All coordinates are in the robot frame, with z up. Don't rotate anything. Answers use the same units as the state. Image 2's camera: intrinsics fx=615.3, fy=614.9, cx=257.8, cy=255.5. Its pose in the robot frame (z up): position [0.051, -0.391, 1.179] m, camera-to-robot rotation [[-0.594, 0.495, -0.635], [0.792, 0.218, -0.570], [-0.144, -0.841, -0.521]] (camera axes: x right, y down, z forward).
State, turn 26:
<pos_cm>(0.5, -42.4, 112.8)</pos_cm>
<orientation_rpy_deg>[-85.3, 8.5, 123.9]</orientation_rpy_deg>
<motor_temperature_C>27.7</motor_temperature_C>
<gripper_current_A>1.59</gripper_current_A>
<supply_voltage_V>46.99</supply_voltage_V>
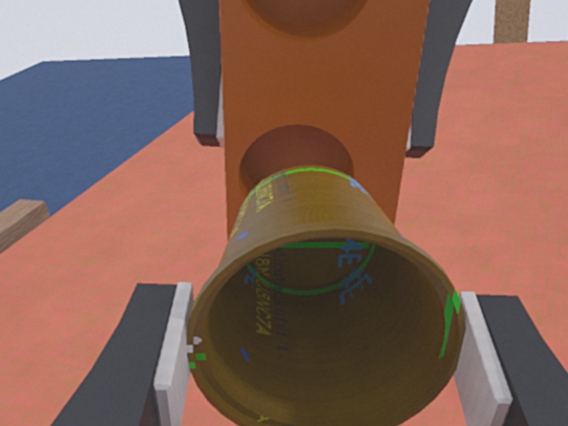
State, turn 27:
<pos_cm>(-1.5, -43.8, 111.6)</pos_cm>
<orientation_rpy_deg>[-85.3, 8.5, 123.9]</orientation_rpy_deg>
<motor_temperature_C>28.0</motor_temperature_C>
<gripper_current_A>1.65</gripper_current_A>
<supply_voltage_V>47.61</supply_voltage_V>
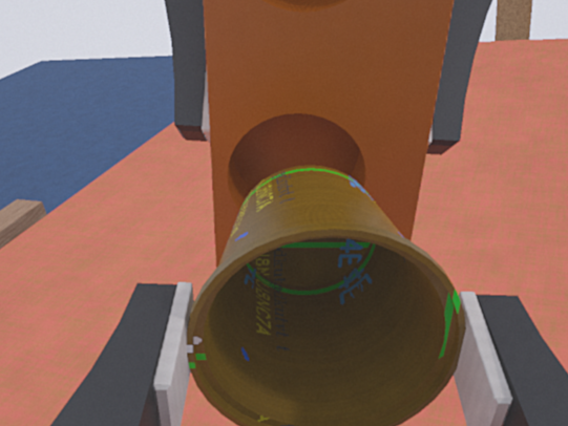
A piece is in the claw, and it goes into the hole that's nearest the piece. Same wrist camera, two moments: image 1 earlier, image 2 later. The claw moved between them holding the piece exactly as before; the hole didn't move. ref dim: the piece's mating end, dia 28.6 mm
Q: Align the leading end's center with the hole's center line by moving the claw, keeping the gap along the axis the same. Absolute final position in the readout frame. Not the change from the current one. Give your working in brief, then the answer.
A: Now at (-1.5, -43.8, 111.6)
Move by (0.1, -0.1, 0.2)
x: -1.5 + 0.1 = -1.4
y: -43.8 - 0.1 = -43.9
z: 111.6 + 0.2 = 111.8
Answer: (-1.4, -43.9, 111.8)
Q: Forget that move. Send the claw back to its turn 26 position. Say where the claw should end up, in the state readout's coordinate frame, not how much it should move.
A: (0.5, -42.4, 112.8)
